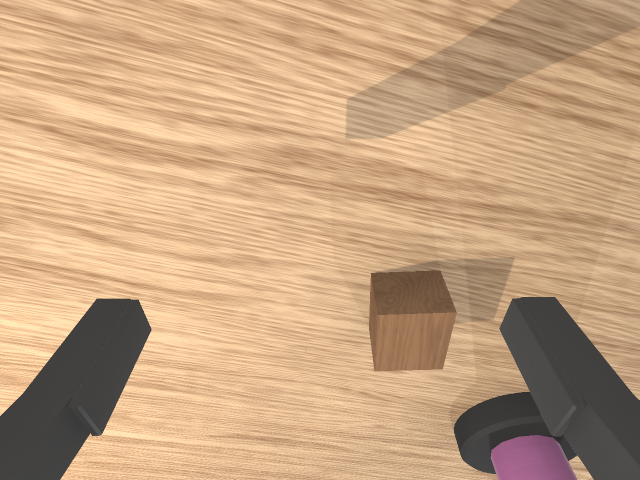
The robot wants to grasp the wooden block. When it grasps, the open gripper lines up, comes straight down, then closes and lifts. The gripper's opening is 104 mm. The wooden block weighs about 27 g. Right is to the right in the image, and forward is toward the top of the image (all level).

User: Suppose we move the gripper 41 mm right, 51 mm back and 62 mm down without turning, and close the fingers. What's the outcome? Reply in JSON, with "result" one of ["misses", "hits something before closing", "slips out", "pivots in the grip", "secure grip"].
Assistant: {"result": "secure grip"}

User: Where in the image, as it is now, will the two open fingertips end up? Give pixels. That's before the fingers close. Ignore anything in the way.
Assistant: (301, 290) and (505, 289)

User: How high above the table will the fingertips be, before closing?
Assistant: 8 mm
